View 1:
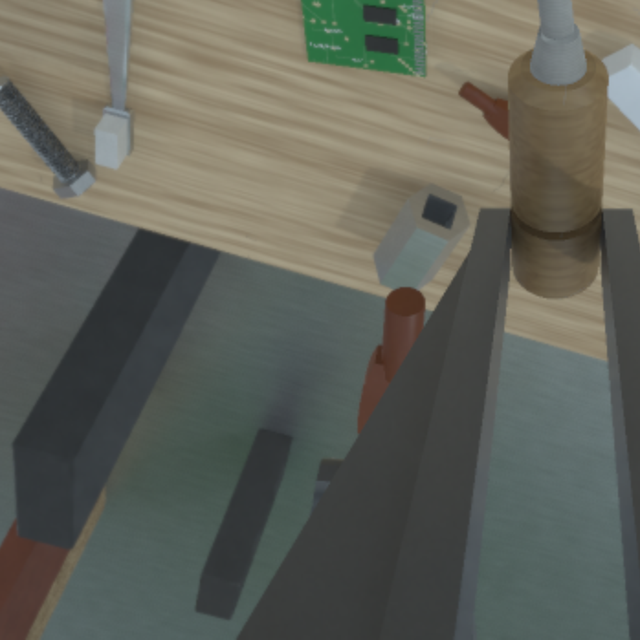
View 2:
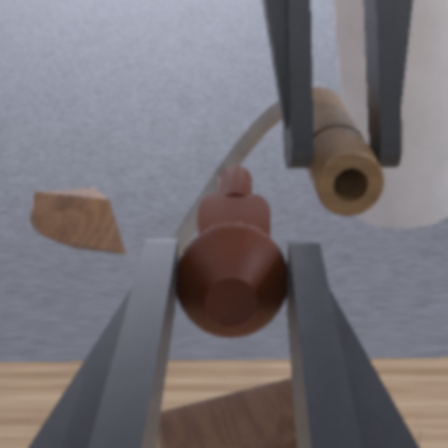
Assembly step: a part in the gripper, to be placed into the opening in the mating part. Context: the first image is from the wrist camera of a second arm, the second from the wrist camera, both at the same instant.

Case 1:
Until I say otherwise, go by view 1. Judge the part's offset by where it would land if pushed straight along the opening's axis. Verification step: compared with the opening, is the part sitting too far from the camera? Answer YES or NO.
NO

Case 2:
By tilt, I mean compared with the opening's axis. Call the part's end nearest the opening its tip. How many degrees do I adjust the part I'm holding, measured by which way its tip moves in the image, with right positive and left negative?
-7°

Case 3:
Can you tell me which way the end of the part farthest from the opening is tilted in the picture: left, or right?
Left

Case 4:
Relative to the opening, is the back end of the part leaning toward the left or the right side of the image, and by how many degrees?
Toward the left side, 7 degrees

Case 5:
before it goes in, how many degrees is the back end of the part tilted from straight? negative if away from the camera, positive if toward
+4°

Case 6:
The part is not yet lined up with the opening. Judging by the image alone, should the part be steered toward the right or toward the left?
Toward the right

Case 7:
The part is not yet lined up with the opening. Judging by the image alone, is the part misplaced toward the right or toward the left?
Toward the left

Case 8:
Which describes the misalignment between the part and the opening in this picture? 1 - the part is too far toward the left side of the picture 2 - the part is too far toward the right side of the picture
1
